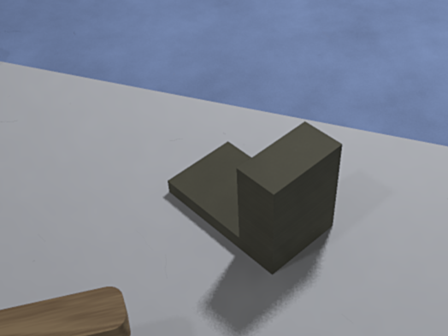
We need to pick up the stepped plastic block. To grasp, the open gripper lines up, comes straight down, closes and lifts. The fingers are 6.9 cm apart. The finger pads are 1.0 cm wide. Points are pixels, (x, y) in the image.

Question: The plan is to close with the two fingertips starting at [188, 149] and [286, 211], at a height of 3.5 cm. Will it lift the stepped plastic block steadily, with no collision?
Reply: No
